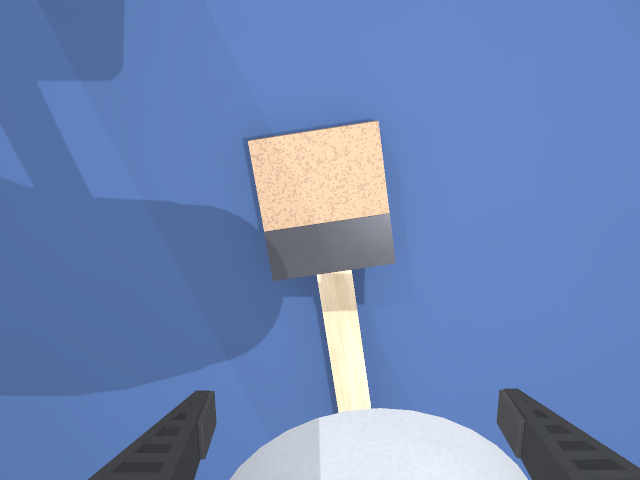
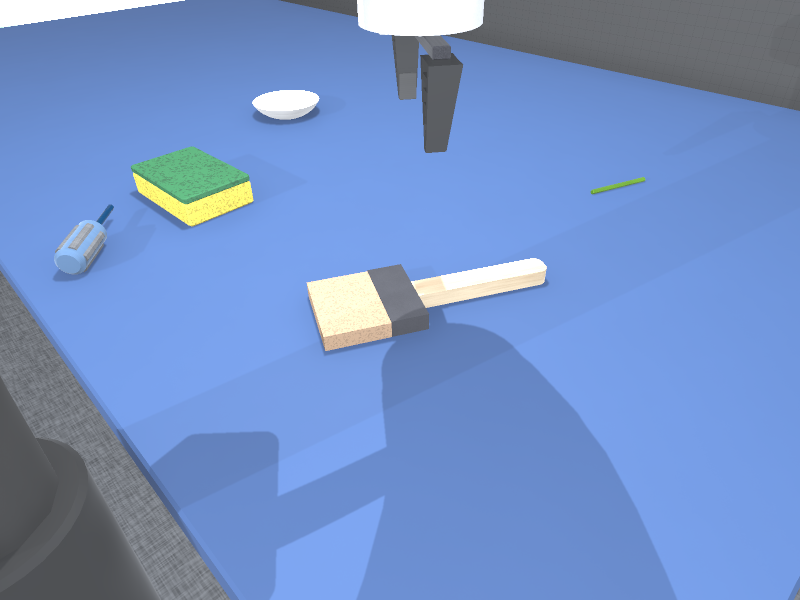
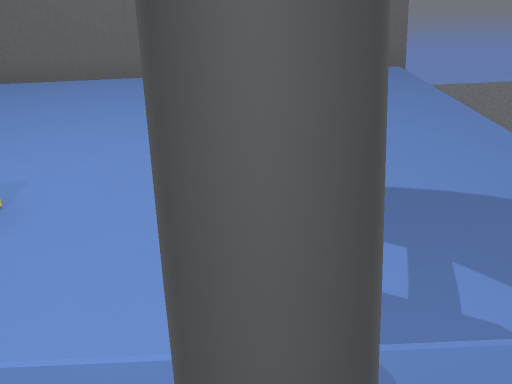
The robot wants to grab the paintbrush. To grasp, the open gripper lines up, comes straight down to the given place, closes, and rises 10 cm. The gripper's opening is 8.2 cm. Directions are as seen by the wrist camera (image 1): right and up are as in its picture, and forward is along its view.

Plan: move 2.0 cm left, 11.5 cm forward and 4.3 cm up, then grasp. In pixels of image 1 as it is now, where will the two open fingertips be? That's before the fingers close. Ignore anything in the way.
[222, 251] and [382, 250]

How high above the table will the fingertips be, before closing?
0.8 cm

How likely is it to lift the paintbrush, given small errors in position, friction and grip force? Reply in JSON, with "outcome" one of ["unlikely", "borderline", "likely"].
{"outcome": "unlikely"}

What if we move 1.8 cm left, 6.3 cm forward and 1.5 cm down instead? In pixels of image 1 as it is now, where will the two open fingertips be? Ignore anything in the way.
[203, 393] and [402, 392]

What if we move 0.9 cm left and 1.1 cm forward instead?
[195, 396] and [457, 394]

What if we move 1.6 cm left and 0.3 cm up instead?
[160, 396] and [441, 395]
